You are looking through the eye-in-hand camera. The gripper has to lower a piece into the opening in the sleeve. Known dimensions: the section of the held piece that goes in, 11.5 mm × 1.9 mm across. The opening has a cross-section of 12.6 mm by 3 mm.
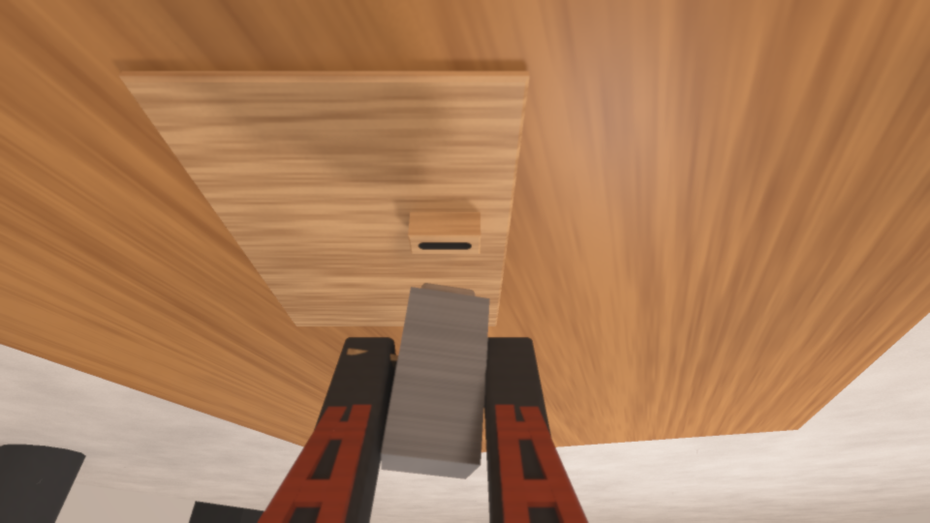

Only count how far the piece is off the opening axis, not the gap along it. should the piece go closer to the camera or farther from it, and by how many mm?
farther from the camera, 2.5 mm
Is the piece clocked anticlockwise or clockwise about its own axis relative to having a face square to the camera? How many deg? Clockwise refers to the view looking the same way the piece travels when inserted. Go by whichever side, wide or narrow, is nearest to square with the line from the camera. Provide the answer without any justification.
4° clockwise
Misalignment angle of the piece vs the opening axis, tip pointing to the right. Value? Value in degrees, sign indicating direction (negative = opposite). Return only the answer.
5
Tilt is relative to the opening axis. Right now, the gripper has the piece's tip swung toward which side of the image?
Right
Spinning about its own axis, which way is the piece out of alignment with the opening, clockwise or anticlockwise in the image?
It's out clockwise.
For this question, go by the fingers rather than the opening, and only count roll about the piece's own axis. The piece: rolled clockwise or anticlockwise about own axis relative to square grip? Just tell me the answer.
Clockwise
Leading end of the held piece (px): (448, 288)
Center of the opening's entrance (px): (444, 246)
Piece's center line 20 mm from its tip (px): (437, 380)
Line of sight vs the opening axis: 53°
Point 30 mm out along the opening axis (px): (440, 369)
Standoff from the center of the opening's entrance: 13.0 mm
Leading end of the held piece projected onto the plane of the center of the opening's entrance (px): (449, 239)
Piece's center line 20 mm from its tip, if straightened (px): (446, 380)
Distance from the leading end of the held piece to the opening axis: 2.7 mm
